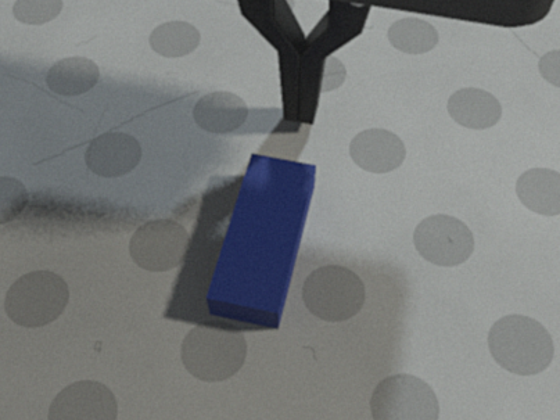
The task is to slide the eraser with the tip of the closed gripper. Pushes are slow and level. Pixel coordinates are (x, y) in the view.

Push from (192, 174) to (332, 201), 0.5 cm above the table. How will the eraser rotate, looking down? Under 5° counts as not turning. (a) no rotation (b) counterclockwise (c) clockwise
c
